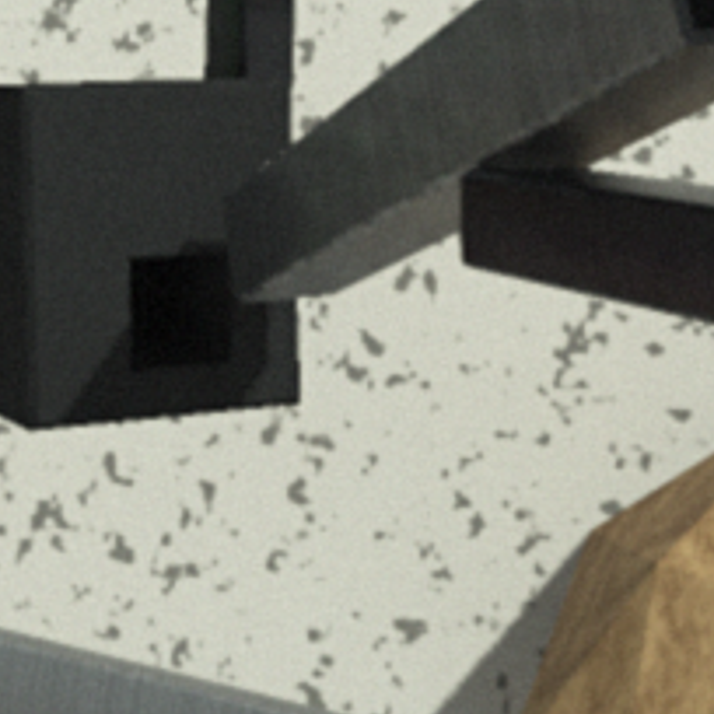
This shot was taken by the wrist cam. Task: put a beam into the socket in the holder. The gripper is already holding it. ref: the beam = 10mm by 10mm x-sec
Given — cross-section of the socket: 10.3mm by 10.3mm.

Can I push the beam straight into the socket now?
Not yet. Tilt the beam's tail end 12° down in the image and 14° away from the camera, pivoting on its tip. Move the beam 7.9 mm down in the image and 5.0 mm towards the camera. Then guide it straight in.
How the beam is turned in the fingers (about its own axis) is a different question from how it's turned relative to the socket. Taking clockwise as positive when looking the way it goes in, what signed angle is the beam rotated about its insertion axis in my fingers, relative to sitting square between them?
-4°
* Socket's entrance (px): [181, 311]
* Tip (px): [279, 245]
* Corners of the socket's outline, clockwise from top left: [130, 259], [229, 252], [232, 361], [133, 370]
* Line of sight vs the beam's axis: 20°
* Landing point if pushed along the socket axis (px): [244, 238]
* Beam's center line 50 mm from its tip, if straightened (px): [619, 305]
